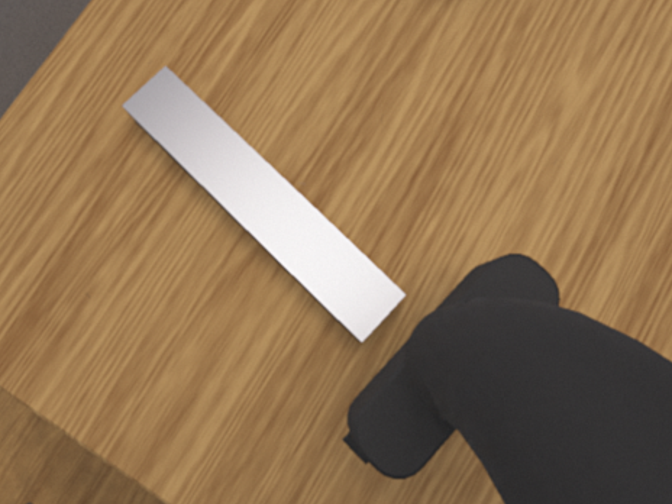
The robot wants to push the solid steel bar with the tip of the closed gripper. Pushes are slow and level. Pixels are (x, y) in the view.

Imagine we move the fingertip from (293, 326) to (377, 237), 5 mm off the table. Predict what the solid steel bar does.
It slides, and turns counterclockwise by about 30° (seen from above).
